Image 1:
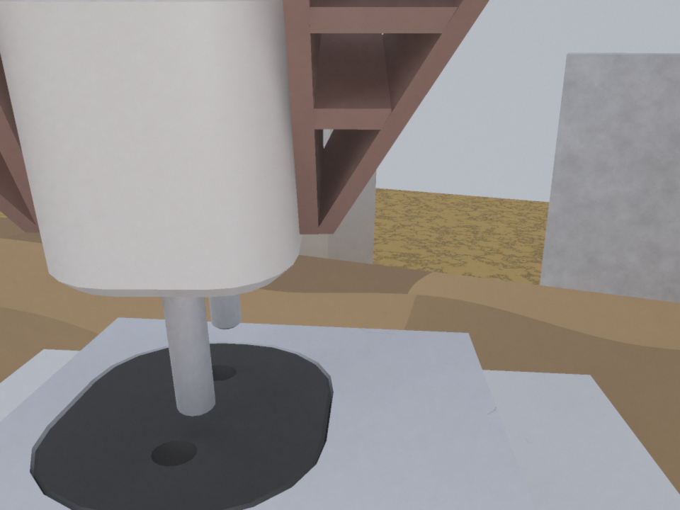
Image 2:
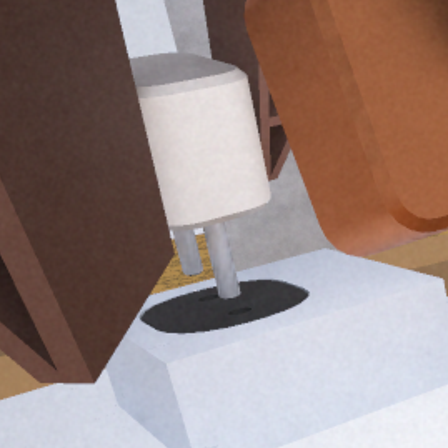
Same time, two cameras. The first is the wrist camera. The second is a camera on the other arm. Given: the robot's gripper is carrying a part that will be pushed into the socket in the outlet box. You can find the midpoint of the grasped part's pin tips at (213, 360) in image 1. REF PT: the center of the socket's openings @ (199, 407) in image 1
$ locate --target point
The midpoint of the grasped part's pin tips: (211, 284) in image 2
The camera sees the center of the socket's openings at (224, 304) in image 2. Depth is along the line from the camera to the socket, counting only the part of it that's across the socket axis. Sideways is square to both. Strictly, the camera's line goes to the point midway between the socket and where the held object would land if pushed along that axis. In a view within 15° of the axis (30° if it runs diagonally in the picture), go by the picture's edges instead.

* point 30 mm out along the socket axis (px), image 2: (185, 162)
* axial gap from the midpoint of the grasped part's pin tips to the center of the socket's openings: 3.5 mm
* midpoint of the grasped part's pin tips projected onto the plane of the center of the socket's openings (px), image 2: (215, 299)
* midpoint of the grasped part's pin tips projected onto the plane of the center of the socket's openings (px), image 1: (214, 384)
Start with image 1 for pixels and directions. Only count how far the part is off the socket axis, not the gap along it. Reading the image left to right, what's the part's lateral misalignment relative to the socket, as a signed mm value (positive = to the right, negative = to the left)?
+2.0 mm
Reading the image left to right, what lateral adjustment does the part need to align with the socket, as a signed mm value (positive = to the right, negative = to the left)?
-2.0 mm
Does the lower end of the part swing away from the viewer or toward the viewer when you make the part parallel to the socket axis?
toward
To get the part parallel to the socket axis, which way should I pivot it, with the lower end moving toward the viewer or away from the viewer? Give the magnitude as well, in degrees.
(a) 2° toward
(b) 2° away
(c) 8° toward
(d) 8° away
c
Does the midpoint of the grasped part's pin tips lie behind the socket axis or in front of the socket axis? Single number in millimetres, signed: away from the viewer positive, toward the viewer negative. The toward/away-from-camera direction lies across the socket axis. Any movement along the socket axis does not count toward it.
5.7
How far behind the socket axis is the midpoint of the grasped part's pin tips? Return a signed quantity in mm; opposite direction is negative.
5.7
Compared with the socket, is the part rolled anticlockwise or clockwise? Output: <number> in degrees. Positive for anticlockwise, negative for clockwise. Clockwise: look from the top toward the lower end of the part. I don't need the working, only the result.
3
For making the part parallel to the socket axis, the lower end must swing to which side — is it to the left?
yes
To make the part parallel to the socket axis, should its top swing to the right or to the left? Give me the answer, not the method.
right
